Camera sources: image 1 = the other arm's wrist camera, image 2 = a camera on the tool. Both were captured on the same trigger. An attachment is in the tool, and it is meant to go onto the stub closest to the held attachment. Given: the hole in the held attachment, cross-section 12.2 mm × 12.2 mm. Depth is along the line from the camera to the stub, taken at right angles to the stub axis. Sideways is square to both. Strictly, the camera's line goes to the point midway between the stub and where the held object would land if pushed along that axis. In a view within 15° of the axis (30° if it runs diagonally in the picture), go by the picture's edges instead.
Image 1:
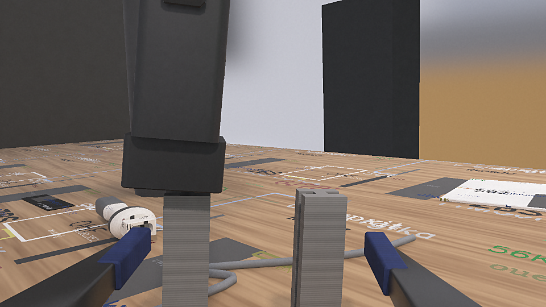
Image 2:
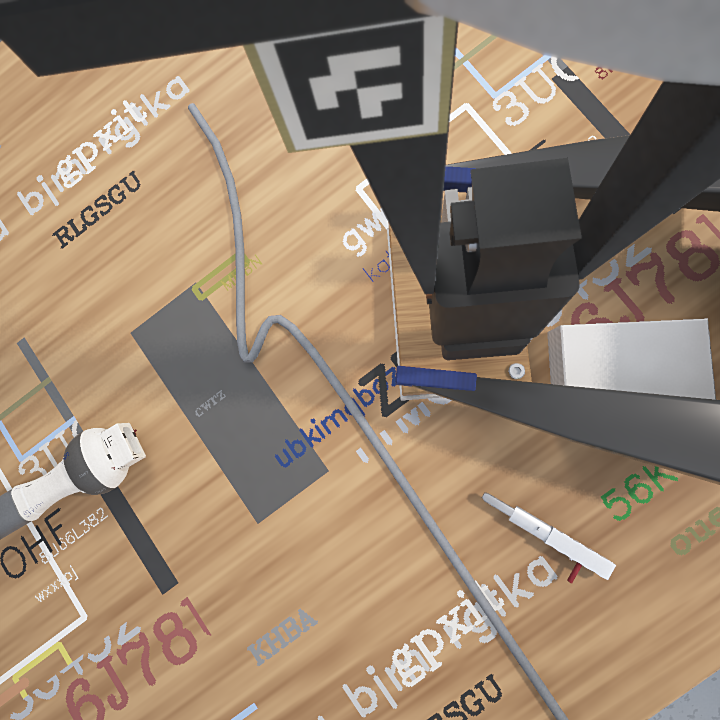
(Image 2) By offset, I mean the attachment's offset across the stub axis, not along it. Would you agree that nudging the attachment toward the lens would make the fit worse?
Yes

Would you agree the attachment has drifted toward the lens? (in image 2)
Yes

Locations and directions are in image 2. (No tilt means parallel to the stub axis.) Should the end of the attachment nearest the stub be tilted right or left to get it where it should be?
left

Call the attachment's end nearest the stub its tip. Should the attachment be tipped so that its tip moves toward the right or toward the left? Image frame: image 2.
Its tip should move toward the left.

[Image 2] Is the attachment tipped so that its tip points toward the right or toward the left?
Its tip points toward the right.

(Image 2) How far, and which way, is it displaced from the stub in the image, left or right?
1.5 mm right

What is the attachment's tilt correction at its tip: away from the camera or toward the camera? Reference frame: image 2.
The tip needs 3° away from the camera.
